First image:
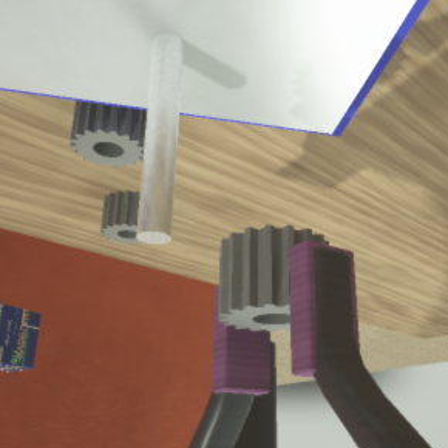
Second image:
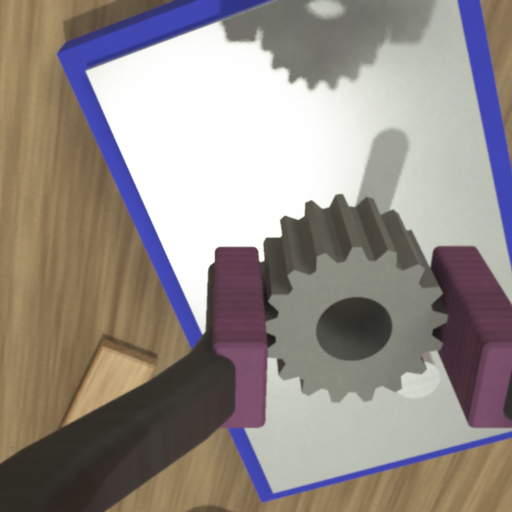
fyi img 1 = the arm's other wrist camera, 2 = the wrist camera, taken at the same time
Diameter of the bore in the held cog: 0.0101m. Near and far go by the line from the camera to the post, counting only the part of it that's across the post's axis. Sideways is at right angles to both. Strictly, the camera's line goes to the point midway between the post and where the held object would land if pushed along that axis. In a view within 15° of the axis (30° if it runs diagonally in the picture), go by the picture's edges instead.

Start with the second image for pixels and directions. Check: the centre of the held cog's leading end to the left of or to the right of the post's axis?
Left

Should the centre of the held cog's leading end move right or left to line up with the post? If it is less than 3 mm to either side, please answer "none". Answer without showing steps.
Right

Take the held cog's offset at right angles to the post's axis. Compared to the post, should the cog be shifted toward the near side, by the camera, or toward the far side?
Toward the far side, 26.4 mm.

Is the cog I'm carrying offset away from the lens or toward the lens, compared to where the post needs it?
It's offset toward the lens.
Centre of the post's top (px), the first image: [154, 237]
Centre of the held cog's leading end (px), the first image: [275, 246]
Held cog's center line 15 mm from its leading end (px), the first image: [275, 311]
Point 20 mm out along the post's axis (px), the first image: [147, 325]
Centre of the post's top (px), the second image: [416, 380]
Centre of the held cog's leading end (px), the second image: [337, 268]
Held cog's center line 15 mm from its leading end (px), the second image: [352, 322]
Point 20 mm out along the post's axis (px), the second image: [447, 463]
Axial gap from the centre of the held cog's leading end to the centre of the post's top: 0.0023 m
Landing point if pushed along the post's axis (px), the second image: [335, 261]
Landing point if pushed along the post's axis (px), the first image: [274, 236]
